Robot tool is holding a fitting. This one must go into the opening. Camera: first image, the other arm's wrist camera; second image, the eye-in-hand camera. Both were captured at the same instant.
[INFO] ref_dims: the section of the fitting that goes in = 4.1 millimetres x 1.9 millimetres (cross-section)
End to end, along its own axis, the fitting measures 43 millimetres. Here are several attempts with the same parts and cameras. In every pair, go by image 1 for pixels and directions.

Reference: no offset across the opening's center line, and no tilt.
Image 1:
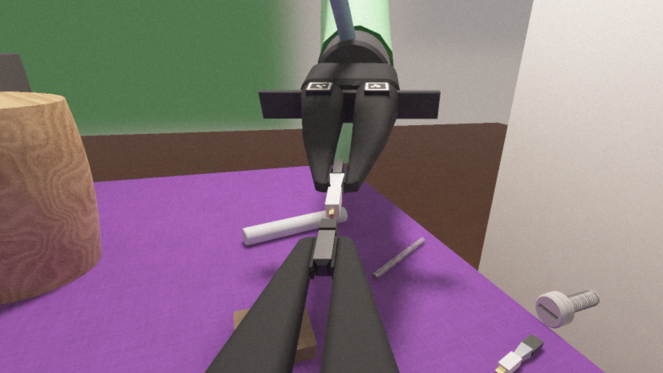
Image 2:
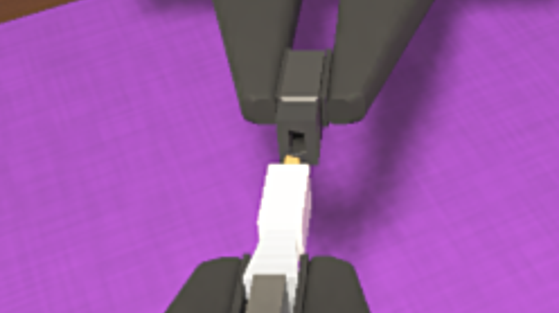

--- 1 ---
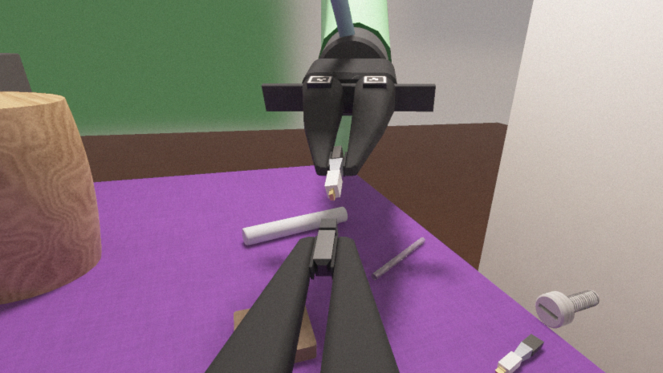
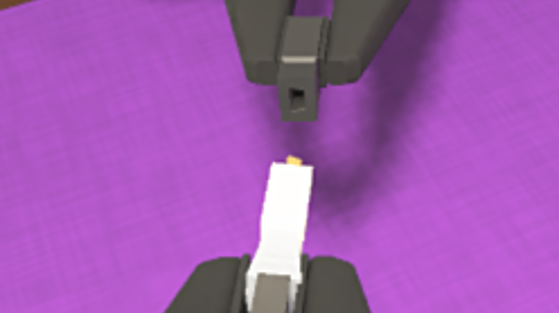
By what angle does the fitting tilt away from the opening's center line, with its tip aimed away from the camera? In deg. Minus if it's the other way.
0.2
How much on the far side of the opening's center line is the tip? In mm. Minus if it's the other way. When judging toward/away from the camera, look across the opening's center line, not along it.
-0.2
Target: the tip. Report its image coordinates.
[331, 197]
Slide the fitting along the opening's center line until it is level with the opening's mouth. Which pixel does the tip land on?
[326, 226]
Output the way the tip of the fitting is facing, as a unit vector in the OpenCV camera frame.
[0.00, 0.60, -0.80]

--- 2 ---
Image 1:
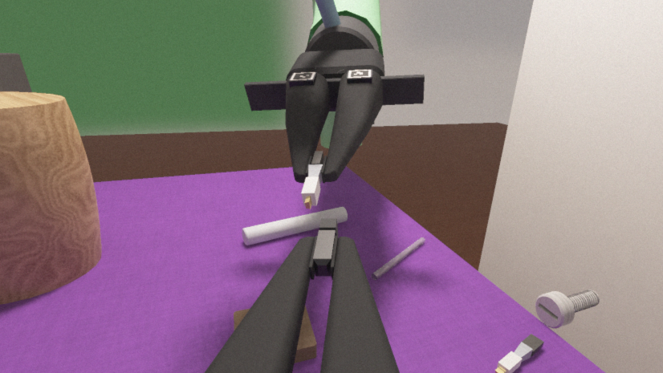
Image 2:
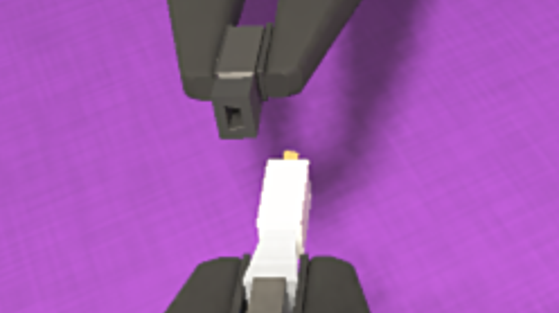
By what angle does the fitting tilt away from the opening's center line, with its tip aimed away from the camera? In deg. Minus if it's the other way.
0.0
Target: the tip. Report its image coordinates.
[307, 205]
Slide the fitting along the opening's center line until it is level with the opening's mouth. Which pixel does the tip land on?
[302, 225]
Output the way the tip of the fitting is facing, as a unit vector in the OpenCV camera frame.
[0.00, 0.60, -0.80]

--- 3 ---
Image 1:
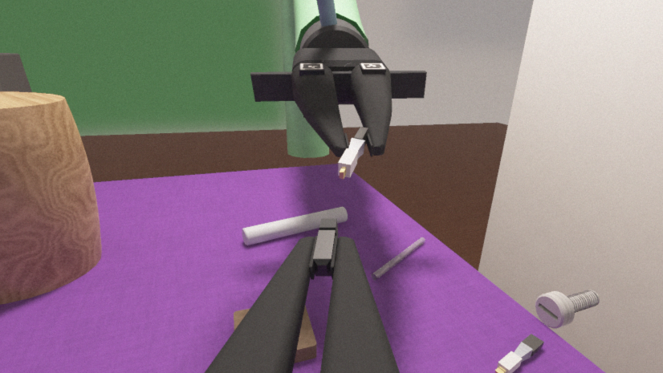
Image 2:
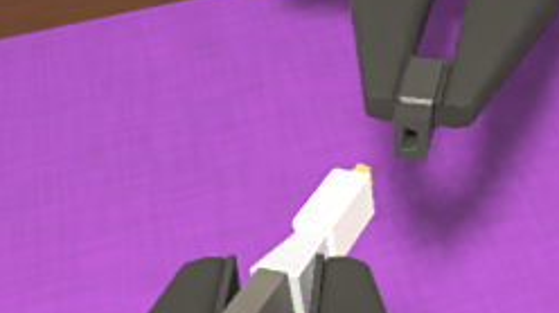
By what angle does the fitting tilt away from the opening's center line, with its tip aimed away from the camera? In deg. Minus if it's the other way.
2.9
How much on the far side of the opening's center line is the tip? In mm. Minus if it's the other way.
-9.6
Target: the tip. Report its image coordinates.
[341, 175]
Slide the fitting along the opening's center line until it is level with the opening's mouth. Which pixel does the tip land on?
[336, 208]
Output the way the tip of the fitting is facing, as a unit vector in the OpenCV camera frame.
[-0.20, 0.59, -0.78]
